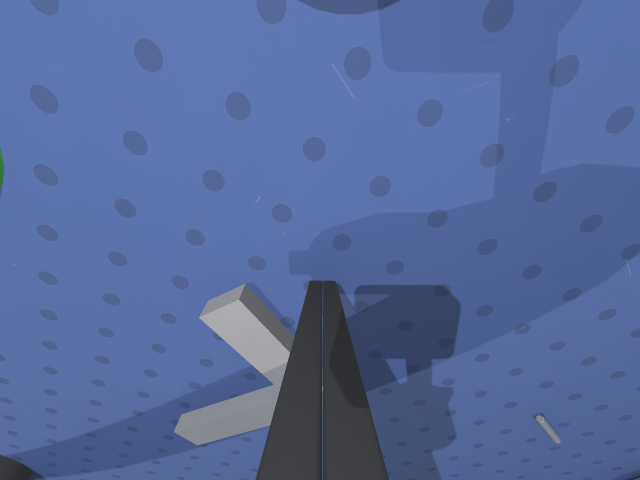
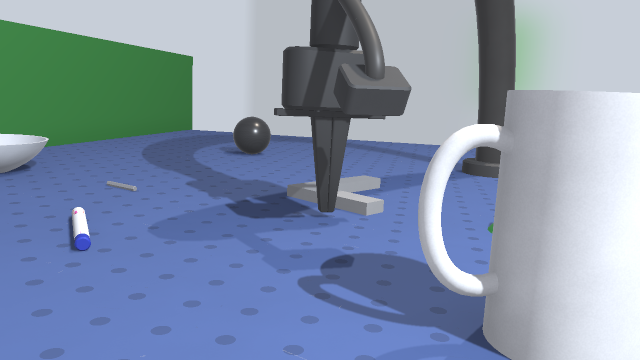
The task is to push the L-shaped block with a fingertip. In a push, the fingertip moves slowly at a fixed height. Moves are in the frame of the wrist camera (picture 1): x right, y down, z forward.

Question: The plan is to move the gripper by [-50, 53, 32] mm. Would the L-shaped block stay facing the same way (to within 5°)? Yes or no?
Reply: No

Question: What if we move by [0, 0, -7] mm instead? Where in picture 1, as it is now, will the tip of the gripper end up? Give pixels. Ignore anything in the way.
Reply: [322, 288]

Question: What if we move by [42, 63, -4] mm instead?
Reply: [409, 417]

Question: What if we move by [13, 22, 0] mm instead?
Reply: [348, 330]
